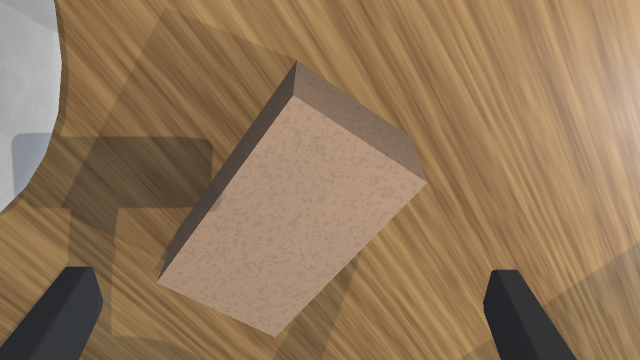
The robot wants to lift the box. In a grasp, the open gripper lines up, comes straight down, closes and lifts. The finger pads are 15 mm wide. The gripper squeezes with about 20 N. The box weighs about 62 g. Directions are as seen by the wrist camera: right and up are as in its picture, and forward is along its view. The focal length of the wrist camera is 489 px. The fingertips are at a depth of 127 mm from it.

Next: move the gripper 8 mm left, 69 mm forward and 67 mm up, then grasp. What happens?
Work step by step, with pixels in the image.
Open fingertips: [155, 80] and [407, 83]
Their height above the table: 8 mm
Way in: clear.
The fingers overlap it by 29 mm from their tips.
They meet a corner or a slope.
That's too steep for friction to hold.
Answer: It slips out as the fingers close.

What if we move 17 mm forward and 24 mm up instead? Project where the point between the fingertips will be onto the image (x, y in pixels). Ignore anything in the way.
[296, 192]

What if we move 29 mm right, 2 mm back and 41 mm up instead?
[406, 126]

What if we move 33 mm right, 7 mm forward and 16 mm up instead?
[416, 221]

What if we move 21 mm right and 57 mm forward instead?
[357, 253]
